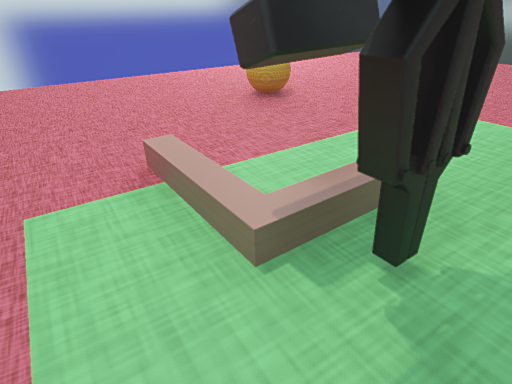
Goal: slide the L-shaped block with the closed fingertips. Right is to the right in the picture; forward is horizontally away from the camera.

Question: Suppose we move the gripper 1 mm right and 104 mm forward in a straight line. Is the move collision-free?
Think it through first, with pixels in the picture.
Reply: Path of the gripper's tip: (394, 252) to (344, 162)
Height above the table: 13 mm to 13 mm
After 44 mm, a finger hits the L-shaped block at (357, 199).
Answer: No.
